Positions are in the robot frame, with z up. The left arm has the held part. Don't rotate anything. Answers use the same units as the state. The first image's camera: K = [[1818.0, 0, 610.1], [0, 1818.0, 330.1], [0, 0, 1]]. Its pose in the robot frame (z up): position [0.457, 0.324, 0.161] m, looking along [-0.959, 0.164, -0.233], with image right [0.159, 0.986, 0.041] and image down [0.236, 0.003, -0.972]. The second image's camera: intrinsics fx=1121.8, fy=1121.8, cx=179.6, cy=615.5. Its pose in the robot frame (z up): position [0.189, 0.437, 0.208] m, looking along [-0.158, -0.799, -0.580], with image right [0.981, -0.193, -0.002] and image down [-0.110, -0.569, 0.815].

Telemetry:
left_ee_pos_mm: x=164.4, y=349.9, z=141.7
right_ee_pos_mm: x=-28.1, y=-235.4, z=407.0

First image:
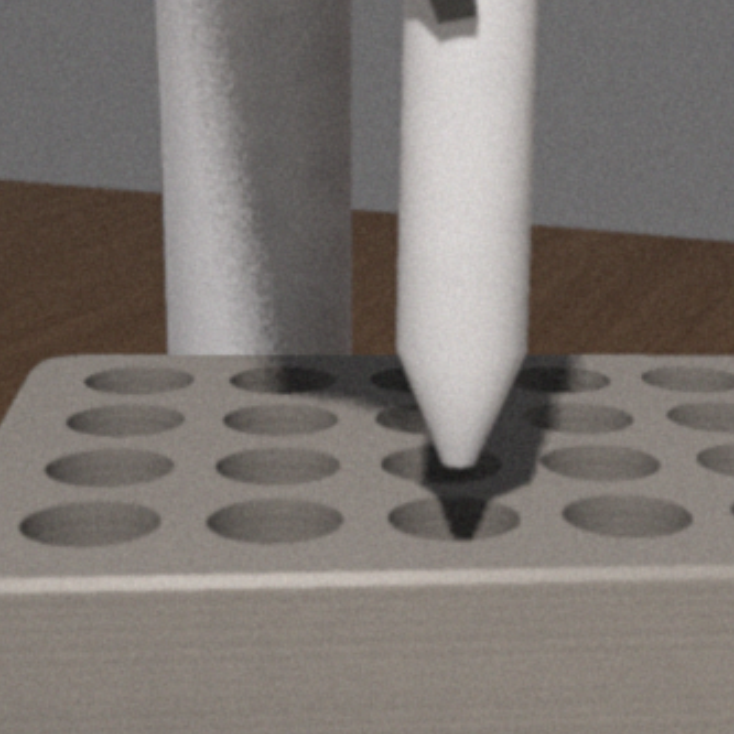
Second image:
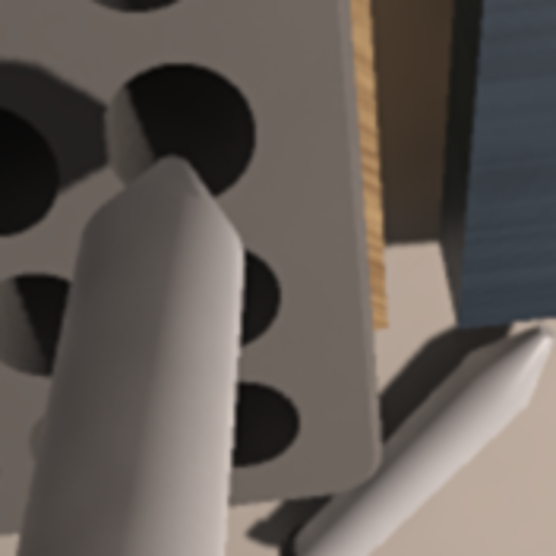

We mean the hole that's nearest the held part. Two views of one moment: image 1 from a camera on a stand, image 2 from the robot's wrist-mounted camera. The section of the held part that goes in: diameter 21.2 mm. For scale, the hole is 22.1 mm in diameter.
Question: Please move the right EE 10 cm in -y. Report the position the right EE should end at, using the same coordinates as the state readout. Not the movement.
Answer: x=-28.1, y=-335.4, z=407.0
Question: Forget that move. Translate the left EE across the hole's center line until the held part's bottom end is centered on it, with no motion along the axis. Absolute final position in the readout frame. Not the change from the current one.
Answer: x=165.1, y=349.3, z=141.7
